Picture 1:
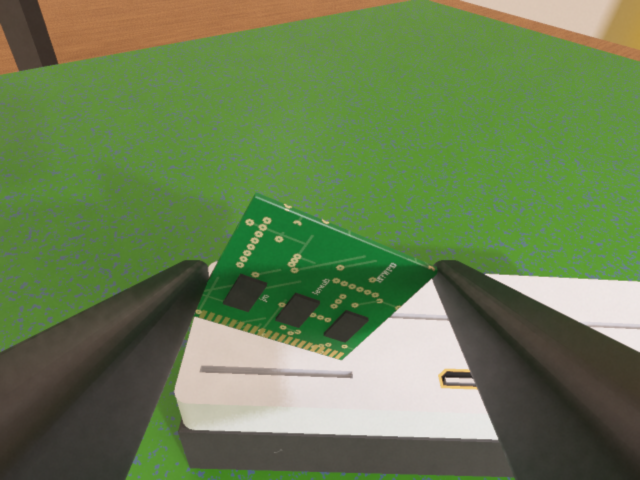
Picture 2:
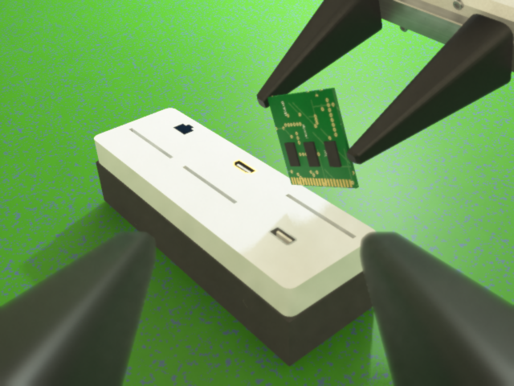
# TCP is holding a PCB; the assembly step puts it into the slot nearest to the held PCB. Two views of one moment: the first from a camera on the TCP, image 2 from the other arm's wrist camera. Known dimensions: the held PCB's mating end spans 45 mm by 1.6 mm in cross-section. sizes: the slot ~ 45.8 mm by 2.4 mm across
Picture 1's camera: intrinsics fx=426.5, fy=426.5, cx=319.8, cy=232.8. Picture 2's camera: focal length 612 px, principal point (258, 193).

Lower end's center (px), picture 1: (270, 337)
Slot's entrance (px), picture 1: (277, 371)
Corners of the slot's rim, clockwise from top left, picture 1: (200, 365), (352, 371), (353, 378), (199, 372)
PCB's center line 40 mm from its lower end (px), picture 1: (345, 246)
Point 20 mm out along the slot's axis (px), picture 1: (277, 332)
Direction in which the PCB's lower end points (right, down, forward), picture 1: [-0.48, 0.64, 0.60]
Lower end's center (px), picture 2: (323, 186)
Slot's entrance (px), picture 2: (319, 214)
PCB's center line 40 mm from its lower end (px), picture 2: (300, 101)
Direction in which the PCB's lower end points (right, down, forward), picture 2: [0.27, 0.93, 0.24]
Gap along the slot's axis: 17.6 mm
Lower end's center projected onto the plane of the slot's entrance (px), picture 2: (322, 216)
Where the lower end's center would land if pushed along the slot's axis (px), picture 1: (270, 371)
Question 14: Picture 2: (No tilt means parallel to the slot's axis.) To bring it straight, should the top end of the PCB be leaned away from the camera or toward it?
Lean it 19 degrees toward the camera.
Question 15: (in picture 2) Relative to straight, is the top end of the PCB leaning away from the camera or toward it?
It leans 19 degrees away from the camera.
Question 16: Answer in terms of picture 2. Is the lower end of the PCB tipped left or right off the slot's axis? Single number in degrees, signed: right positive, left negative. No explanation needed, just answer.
16
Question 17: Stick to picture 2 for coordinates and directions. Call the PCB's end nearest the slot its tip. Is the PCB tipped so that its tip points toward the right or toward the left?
Its tip points toward the right.
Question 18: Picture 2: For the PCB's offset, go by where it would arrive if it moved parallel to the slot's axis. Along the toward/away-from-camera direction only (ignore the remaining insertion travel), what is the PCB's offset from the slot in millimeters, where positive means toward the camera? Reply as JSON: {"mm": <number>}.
{"mm": 1.3}
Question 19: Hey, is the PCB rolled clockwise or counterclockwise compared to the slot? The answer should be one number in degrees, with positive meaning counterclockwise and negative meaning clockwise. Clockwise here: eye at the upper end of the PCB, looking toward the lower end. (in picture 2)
0
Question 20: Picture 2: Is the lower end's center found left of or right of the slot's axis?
Right
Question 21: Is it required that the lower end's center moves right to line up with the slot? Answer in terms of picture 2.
No
